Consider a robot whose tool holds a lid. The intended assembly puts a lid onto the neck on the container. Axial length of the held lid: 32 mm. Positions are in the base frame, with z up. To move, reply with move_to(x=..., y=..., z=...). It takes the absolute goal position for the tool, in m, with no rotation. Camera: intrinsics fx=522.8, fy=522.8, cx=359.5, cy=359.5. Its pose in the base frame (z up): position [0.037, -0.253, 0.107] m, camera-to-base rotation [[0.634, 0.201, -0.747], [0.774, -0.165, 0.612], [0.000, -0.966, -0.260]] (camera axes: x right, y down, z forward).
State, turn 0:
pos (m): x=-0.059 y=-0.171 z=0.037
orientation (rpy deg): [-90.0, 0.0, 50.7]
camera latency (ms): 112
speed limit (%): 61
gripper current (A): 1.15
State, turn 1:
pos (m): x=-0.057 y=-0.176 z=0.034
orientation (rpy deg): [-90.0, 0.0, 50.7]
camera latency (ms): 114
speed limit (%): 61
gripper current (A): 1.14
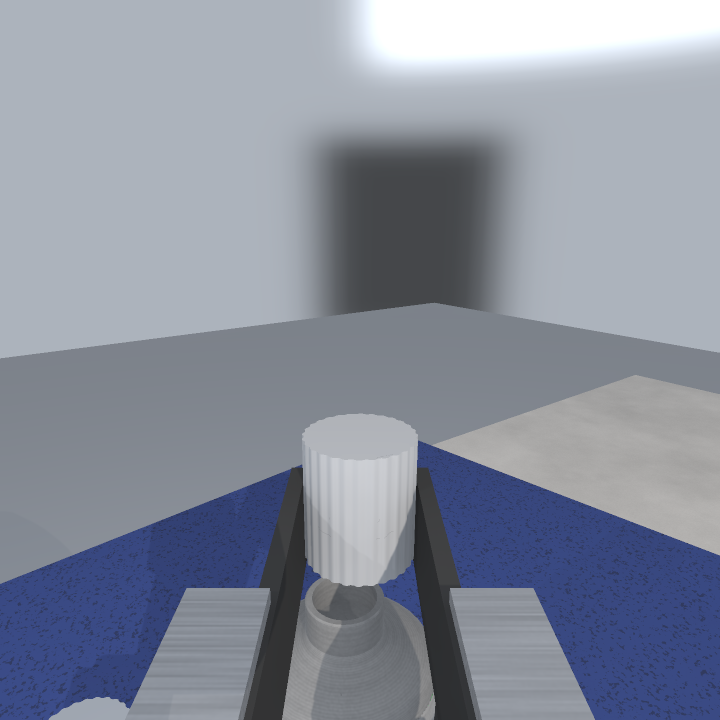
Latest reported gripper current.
1.14 A

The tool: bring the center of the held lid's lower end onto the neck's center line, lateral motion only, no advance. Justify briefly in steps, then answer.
Now at x=-0.057 y=-0.176 z=0.034
Move by x=-0.008 y=0.001 z=0.000
x: -0.057 - 0.008 = -0.065
y: -0.176 + 0.001 = -0.175
z: 0.034 + 0.000 = 0.034
Answer: move_to(x=-0.065, y=-0.175, z=0.034)
